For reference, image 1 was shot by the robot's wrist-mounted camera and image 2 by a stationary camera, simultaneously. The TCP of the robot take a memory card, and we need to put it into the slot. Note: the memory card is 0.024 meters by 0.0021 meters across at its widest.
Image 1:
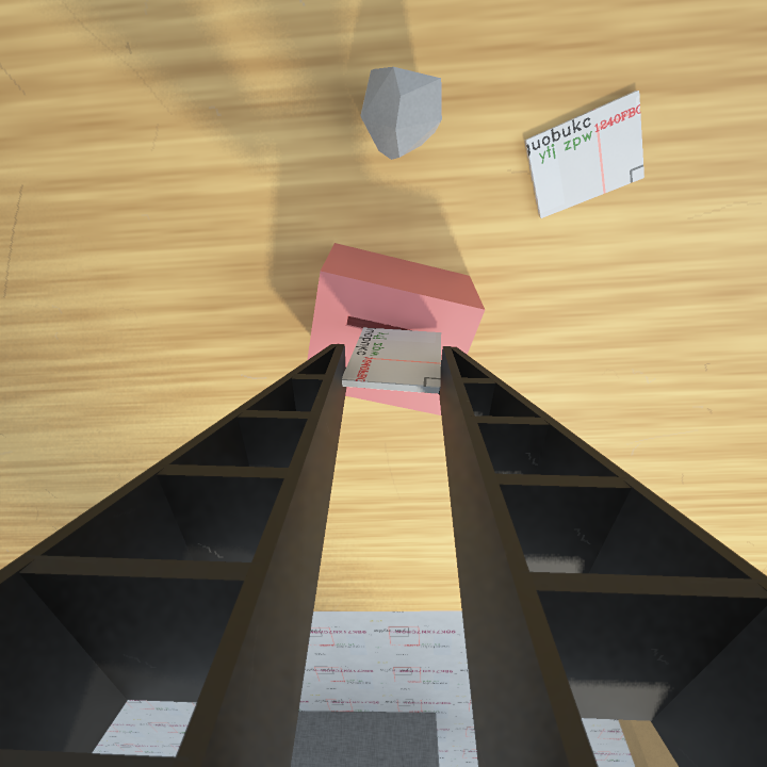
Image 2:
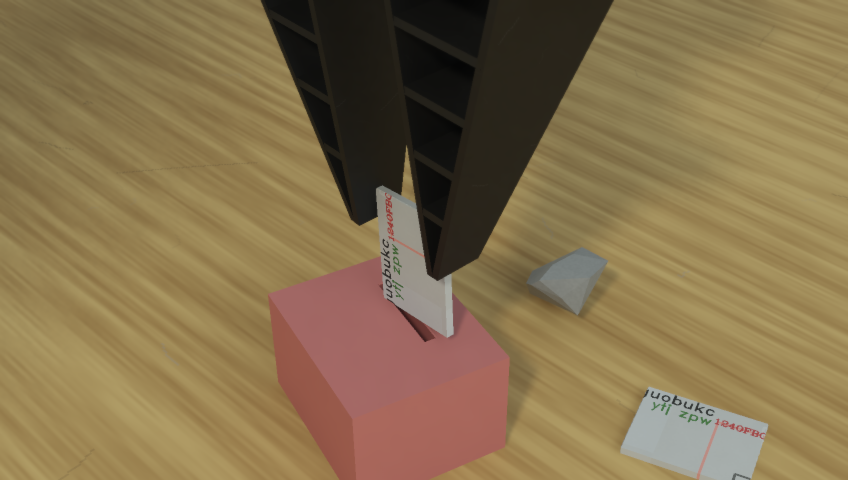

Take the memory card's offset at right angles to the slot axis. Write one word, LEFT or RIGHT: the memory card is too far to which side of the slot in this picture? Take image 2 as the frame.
RIGHT

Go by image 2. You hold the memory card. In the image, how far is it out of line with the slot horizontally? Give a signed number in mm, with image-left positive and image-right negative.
-2.8 mm

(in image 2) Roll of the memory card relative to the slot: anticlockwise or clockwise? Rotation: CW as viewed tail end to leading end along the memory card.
Anticlockwise

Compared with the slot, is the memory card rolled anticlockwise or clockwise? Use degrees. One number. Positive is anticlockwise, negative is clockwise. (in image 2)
13

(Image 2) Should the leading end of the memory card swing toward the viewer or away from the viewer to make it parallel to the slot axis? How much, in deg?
Away, 6°

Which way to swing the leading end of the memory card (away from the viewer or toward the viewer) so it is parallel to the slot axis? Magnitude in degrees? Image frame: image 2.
Away, 6°

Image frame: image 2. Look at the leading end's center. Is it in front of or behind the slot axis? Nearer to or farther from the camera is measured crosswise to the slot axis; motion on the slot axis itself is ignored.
In front

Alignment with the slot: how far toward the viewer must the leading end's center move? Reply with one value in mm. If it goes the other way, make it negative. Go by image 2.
-3.9
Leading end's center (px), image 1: (401, 332)
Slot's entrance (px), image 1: (386, 329)
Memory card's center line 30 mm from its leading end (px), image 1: (391, 382)
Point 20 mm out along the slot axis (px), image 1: (384, 362)
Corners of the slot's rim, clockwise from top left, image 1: (348, 316), (426, 334), (423, 342), (346, 325)
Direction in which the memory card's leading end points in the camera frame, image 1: [0.13, -0.51, 0.85]
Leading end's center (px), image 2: (417, 316)
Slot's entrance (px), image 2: (406, 309)
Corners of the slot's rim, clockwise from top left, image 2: (378, 284), (389, 280), (435, 337), (424, 341)
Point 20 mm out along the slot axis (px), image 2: (405, 246)
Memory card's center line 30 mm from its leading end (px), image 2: (411, 211)
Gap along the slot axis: 1.3 mm
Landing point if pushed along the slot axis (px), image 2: (417, 320)
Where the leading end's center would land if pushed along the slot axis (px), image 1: (401, 330)

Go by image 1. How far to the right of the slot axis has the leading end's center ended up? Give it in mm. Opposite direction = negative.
4.8

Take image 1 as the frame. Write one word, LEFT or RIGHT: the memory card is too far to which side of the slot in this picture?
RIGHT
